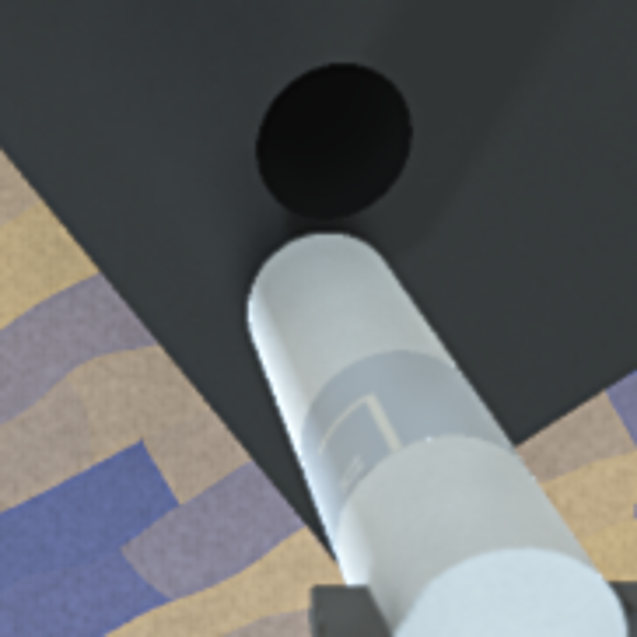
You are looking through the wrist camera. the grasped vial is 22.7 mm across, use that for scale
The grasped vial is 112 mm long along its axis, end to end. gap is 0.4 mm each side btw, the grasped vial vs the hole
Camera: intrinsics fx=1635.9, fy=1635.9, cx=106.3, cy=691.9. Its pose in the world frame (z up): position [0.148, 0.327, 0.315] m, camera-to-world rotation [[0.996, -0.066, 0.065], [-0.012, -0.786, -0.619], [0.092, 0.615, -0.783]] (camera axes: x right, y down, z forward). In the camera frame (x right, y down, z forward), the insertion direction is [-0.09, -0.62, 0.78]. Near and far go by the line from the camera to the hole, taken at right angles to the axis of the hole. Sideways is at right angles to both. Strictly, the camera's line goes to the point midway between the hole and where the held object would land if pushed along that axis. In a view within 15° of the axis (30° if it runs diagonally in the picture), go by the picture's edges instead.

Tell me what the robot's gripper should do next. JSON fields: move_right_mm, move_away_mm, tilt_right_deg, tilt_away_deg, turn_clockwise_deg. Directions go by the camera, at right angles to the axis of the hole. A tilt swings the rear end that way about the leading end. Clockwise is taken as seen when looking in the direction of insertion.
{"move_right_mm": 12.4, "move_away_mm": -19.2, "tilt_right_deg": -2, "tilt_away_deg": 9, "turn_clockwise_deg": 0}
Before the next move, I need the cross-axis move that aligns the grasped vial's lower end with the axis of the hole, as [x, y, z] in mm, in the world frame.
[1.6, 22.8, 0.0]
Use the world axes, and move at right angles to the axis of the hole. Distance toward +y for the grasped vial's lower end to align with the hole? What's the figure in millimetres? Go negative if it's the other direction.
22.8
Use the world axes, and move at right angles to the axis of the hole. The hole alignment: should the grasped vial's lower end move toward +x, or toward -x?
+x
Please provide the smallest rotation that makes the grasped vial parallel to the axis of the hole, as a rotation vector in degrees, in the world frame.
[8, 3, 0]
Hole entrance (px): (334,143)
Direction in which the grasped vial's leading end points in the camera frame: [-0.04, -0.50, 0.87]
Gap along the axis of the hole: 6.3 mm
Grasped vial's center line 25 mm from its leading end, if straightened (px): (355,382)
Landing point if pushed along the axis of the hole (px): (313,288)
